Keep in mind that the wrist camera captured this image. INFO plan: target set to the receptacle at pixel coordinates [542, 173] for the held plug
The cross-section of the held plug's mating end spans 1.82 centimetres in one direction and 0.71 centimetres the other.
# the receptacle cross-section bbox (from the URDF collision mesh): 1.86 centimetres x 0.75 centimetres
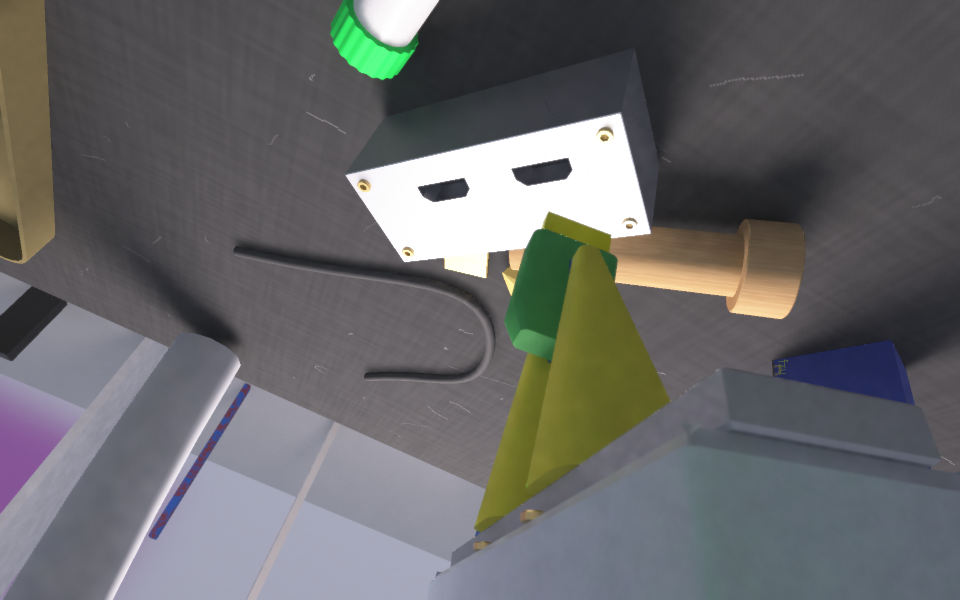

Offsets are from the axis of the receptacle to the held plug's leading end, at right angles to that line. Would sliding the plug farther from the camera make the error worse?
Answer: No
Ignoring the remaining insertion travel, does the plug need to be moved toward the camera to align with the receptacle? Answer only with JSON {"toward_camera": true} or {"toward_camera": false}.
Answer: {"toward_camera": false}
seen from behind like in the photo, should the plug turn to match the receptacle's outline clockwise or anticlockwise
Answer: anticlockwise
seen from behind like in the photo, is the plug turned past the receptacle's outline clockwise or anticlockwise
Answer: clockwise
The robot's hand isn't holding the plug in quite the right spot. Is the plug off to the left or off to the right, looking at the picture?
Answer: It's off to the right.
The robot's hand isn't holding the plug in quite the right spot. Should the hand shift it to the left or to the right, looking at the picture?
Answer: It should shift it to the left.
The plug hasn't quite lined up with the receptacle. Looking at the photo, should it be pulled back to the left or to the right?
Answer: It should be pulled back to the left.
